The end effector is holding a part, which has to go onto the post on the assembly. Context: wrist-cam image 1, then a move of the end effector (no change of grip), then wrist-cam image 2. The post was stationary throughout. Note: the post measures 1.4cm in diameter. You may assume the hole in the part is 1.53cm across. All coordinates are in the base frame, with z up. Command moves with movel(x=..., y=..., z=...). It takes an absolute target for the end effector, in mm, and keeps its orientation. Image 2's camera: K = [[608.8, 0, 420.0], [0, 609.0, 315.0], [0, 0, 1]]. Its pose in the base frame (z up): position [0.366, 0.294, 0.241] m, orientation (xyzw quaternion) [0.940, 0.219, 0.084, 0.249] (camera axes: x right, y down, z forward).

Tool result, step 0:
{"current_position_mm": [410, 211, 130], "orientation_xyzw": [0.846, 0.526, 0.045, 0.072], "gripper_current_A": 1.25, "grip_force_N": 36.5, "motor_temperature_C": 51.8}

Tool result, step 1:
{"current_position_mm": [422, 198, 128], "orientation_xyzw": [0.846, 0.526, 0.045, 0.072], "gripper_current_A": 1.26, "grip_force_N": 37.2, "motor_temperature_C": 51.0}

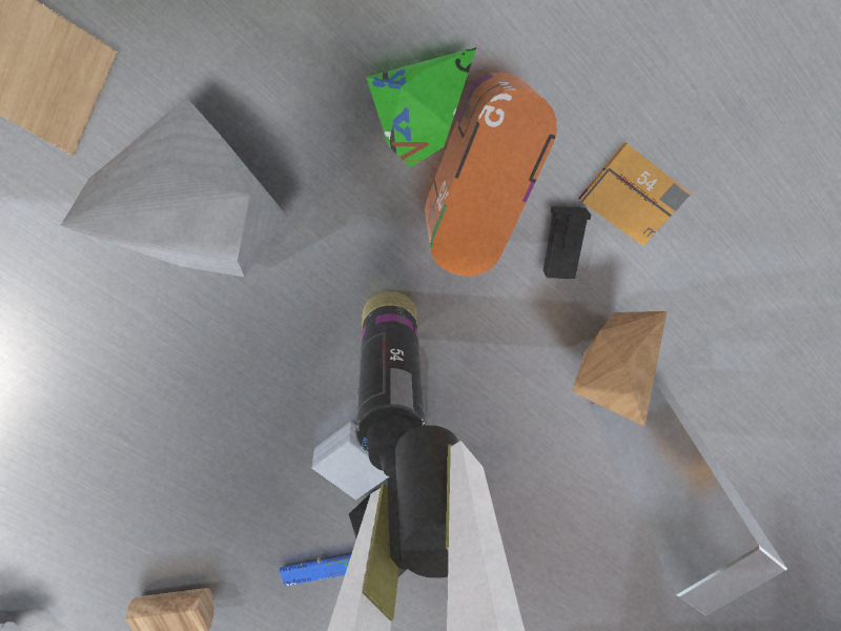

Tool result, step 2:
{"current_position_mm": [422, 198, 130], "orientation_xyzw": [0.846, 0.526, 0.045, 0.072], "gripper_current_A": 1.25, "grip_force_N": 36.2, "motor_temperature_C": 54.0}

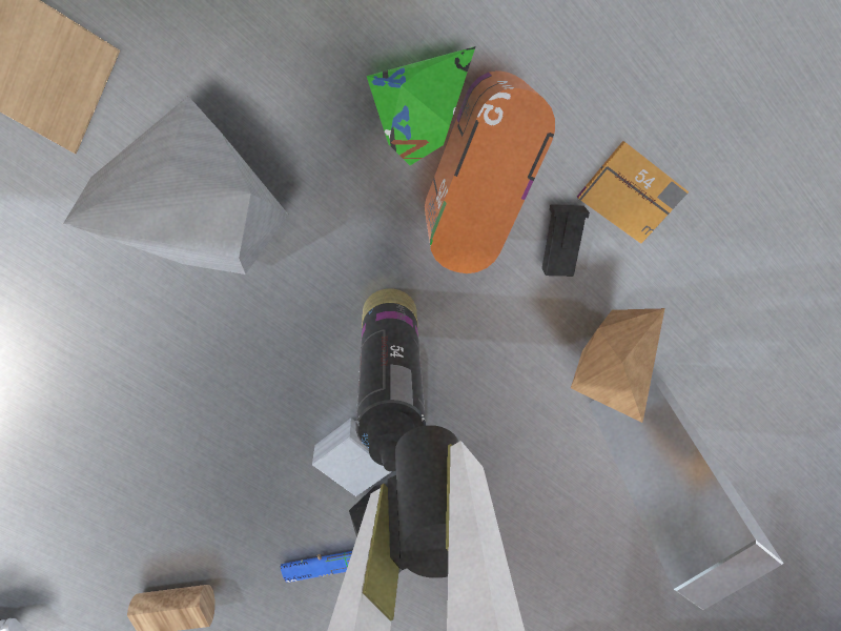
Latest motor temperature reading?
54.0 C
